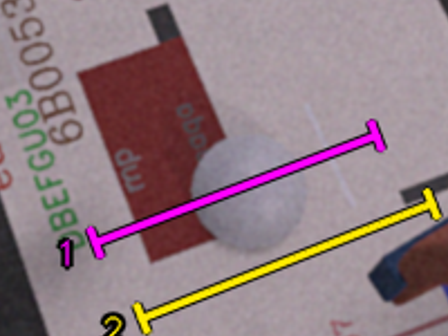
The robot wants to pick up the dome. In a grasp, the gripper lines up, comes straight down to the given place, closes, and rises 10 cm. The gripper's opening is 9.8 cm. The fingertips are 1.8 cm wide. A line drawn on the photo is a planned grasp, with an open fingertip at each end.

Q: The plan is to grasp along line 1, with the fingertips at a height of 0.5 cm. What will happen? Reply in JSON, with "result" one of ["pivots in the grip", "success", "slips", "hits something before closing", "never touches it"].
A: {"result": "success"}
